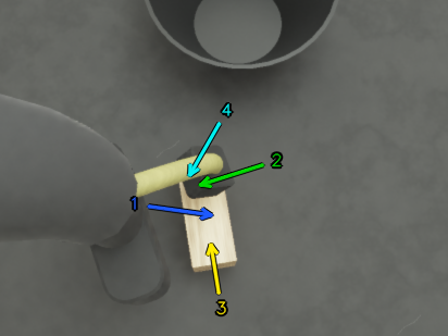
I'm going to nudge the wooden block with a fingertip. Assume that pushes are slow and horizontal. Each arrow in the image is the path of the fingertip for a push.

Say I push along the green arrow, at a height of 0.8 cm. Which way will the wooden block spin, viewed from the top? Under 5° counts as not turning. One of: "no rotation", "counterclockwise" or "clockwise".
counterclockwise
